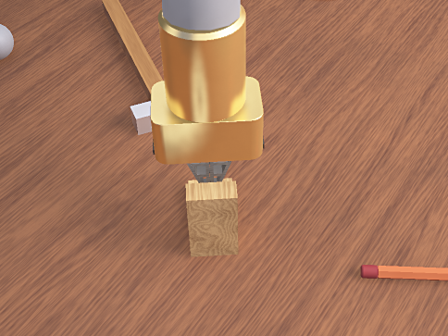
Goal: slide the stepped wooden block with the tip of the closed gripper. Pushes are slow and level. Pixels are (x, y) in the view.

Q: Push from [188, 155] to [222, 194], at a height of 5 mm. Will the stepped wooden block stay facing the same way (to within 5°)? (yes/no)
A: no
